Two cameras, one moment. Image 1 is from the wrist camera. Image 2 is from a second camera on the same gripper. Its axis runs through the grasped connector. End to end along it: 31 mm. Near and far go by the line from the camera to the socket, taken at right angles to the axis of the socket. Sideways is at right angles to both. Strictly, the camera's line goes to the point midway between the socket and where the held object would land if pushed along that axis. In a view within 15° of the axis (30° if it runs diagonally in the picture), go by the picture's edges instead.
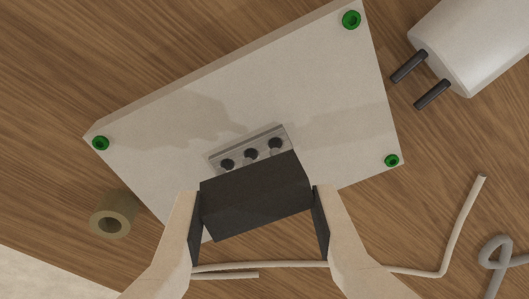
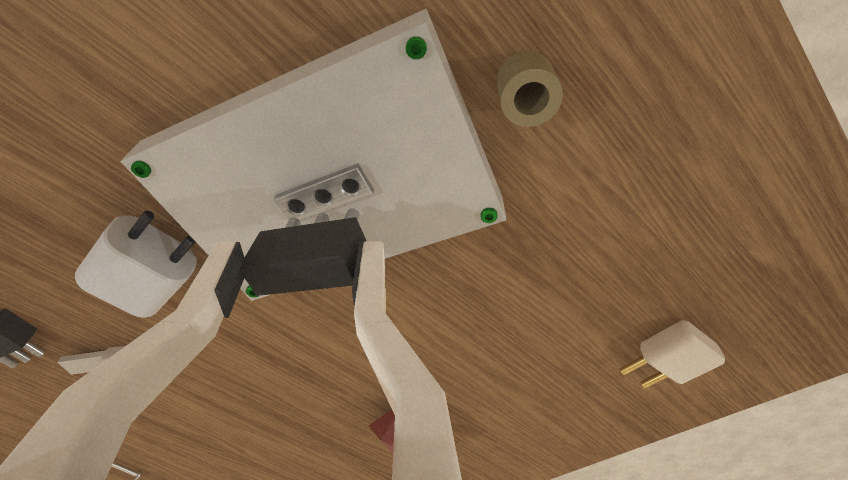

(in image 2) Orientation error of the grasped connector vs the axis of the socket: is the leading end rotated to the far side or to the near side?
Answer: Near side

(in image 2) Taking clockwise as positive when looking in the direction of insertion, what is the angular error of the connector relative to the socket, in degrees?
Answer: 8°

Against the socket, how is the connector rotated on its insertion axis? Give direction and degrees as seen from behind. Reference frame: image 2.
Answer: Clockwise 8°

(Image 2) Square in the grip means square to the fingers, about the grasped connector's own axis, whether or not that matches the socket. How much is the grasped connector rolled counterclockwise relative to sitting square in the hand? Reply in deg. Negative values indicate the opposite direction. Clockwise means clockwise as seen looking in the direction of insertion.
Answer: 16

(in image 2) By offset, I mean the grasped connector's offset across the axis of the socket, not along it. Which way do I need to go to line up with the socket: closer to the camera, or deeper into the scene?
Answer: Closer to the camera.
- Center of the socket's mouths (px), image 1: [251, 155]
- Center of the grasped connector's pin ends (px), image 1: [247, 162]
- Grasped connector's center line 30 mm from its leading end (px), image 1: [259, 210]
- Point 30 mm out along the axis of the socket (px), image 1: [254, 199]
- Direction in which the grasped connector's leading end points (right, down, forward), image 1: [-0.17, -0.50, 0.85]
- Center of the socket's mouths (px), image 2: [322, 197]
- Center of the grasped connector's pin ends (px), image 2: [323, 218]
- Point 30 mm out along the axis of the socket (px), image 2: [306, 249]
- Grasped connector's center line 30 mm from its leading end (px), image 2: [297, 275]
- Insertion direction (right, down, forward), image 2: [0.03, -0.64, 0.77]
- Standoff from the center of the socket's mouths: 9 mm
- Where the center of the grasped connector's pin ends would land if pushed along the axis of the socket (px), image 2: [327, 203]
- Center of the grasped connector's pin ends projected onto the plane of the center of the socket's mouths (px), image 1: [247, 150]
